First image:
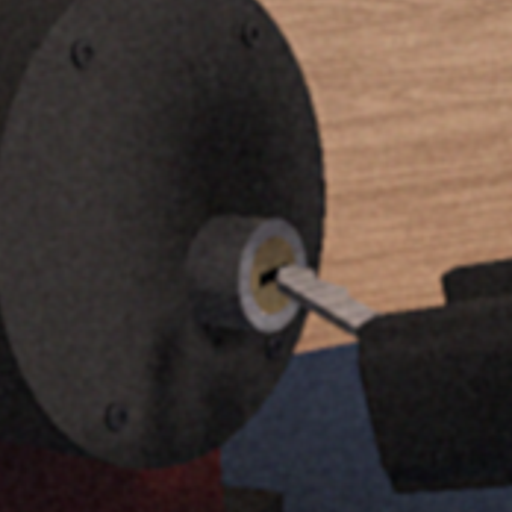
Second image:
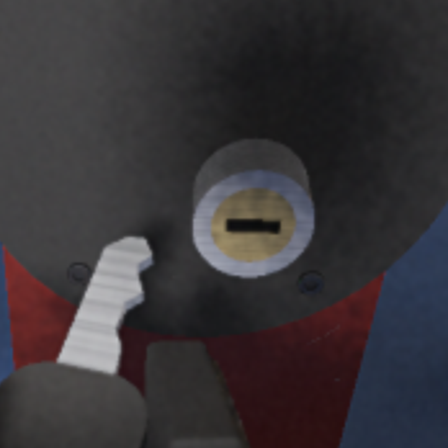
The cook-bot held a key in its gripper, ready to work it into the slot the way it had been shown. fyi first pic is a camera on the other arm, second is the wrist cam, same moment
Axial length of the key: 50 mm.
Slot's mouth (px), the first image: (273, 275)
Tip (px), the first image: (285, 272)
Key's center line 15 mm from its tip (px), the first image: (345, 308)
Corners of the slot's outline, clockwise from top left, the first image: (258, 273), (288, 262), (289, 276), (259, 288)
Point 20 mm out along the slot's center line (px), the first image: (363, 283)
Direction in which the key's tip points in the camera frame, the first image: [-0.64, -0.34, 0.69]
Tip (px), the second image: (137, 242)
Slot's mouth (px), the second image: (252, 226)
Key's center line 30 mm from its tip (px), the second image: (78, 390)
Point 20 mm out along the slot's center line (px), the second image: (257, 287)
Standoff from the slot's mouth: 1.7 cm
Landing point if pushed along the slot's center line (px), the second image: (143, 191)
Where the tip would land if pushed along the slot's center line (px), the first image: (205, 265)

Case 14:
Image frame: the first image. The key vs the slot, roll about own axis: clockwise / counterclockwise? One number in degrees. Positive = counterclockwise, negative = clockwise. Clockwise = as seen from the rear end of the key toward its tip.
+2

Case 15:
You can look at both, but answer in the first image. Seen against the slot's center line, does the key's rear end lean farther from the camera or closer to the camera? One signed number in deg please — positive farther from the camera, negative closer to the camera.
-8

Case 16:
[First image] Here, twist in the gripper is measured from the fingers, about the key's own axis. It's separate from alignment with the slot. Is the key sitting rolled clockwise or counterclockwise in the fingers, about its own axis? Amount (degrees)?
Counterclockwise, 7°

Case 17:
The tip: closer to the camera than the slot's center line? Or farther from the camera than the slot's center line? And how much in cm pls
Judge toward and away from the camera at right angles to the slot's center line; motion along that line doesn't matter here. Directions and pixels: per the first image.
Closer, 2.1 cm

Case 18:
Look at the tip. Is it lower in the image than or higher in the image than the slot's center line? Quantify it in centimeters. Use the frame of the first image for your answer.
Higher, 0.1 cm

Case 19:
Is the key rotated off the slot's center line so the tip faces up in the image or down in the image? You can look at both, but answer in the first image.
Up

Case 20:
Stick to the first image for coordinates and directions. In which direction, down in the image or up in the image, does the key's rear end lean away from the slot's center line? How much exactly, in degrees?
Down, 19°

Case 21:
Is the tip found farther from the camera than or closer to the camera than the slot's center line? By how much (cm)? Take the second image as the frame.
Closer, 0.7 cm

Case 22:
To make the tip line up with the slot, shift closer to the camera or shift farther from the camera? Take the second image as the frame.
Farther
